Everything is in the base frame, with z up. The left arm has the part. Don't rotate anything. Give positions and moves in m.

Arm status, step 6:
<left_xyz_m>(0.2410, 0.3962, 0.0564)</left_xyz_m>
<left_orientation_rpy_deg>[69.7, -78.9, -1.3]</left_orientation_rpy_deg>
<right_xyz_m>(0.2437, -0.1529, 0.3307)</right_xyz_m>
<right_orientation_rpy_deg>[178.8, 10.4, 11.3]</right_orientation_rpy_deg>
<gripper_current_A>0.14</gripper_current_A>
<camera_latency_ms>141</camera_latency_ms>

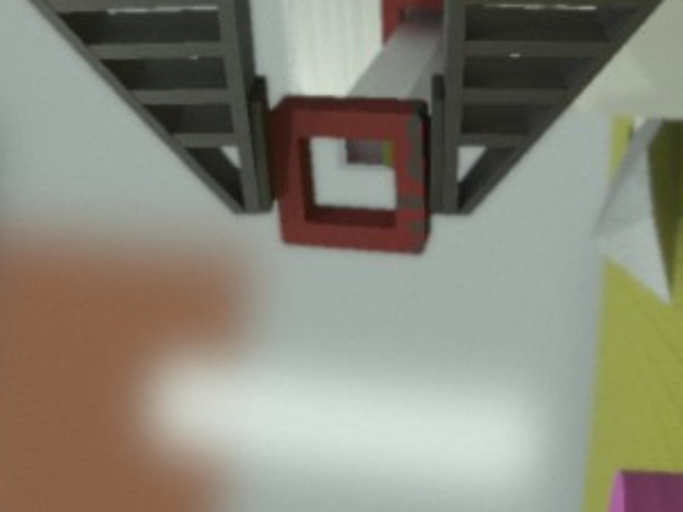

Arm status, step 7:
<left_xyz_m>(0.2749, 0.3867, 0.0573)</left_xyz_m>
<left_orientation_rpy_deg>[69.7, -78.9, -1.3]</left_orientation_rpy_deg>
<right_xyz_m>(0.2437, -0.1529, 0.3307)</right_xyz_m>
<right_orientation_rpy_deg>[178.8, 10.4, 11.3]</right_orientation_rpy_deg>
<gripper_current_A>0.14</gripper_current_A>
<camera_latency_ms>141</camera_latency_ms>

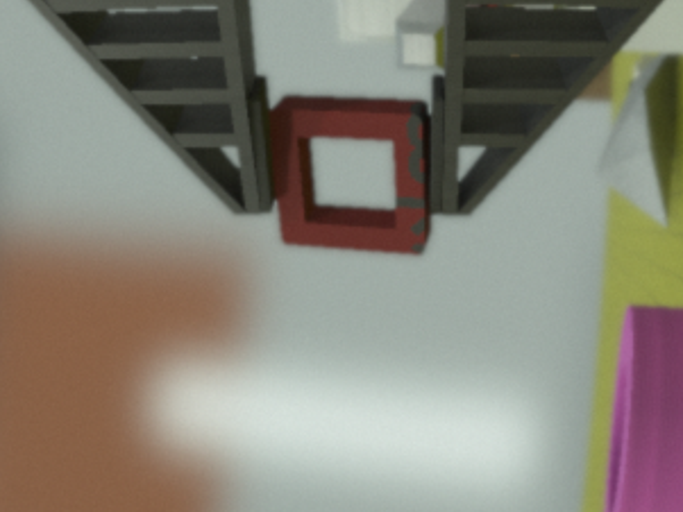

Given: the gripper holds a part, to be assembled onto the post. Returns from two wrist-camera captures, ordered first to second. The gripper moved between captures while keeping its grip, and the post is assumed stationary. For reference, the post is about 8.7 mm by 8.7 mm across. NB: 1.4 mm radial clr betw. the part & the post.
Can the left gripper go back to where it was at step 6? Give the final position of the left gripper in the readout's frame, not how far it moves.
(0.2410, 0.3962, 0.0564)
